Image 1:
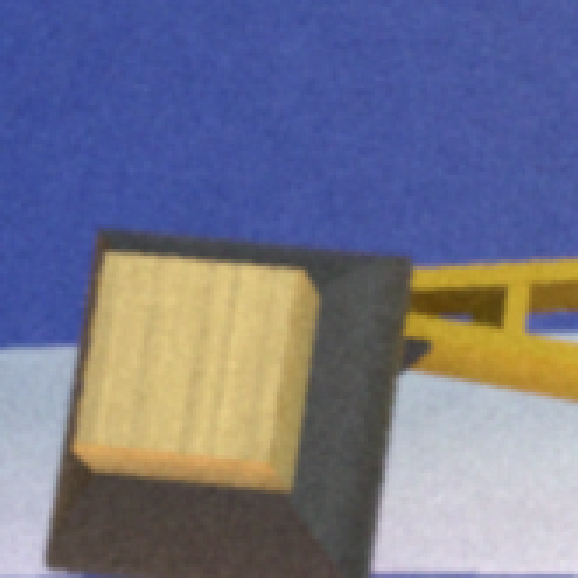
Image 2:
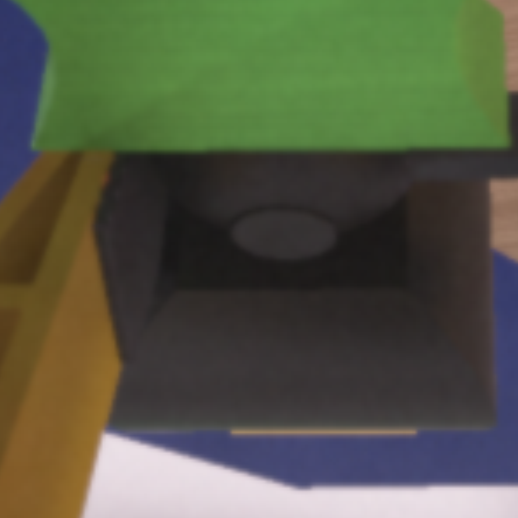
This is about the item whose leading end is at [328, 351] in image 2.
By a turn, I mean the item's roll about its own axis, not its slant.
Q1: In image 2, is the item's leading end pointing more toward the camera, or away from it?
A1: Away

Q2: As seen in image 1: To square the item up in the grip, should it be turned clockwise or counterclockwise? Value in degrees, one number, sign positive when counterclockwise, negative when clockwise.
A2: 1

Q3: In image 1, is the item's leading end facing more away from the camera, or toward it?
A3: Toward
